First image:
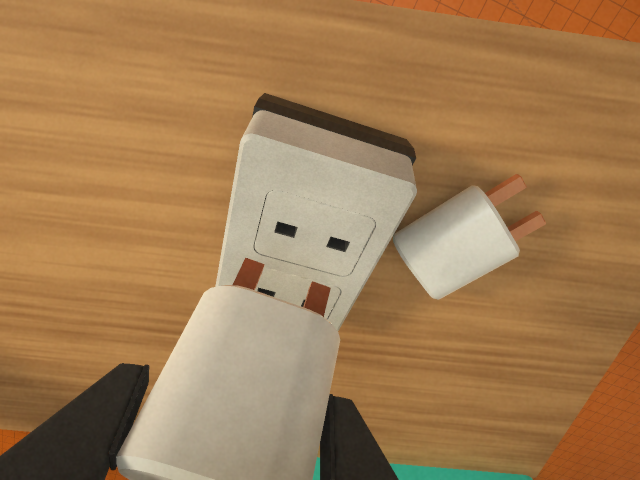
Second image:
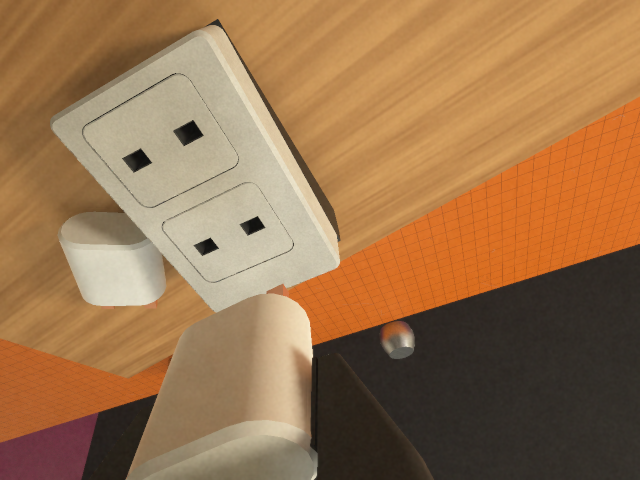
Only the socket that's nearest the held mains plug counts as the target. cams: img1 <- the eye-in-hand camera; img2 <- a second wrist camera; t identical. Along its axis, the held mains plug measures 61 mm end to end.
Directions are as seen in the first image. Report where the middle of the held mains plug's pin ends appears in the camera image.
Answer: (287, 275)
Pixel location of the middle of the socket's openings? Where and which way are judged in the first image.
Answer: (312, 237)
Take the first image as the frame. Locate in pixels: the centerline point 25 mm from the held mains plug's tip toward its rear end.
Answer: (262, 344)
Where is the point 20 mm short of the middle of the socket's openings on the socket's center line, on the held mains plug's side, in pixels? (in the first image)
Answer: (306, 272)
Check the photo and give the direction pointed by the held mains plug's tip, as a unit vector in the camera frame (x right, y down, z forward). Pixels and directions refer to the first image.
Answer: [0.21, -0.69, 0.69]
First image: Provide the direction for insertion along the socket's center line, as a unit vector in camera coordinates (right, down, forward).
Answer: [0.08, -0.65, 0.75]
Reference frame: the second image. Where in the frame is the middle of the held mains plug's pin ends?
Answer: (249, 304)
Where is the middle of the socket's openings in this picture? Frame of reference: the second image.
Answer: (229, 236)
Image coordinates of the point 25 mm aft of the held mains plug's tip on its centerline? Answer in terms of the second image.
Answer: (241, 356)
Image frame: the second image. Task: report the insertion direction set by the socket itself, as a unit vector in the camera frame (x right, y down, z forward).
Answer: [-0.03, -0.55, 0.83]
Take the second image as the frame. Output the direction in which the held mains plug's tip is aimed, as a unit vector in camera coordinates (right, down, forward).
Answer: [-0.08, -0.43, 0.90]
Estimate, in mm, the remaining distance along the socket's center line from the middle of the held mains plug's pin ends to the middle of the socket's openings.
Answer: 33.3 mm
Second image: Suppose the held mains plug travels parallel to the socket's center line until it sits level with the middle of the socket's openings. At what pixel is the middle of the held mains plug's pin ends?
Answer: (259, 248)
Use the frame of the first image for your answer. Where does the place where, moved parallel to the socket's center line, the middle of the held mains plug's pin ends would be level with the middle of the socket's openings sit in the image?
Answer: (300, 212)
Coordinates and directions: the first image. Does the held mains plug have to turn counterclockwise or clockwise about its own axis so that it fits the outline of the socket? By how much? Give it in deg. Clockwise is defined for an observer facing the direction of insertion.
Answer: 0.0 deg
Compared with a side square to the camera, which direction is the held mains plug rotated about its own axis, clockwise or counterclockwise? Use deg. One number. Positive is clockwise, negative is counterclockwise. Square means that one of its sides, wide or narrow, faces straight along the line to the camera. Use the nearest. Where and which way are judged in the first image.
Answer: 0.2
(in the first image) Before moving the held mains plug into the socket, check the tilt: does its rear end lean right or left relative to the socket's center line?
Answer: Left
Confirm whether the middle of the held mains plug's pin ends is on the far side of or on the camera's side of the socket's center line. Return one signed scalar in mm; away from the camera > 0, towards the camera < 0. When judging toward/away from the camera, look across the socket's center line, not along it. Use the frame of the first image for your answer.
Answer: -11.4
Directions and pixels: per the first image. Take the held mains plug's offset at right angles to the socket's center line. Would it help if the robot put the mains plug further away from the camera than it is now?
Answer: Yes
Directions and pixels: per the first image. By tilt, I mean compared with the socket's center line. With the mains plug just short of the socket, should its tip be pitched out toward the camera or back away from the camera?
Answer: Back away from the camera
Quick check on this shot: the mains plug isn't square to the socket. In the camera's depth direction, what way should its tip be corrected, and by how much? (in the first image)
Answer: Away from the camera, 5.0°
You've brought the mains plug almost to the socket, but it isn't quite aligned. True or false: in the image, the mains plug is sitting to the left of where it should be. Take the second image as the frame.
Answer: False
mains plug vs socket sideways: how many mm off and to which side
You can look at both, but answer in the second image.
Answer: 12.8 mm, right
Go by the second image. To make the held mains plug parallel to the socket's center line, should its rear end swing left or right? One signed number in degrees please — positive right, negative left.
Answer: -0.4
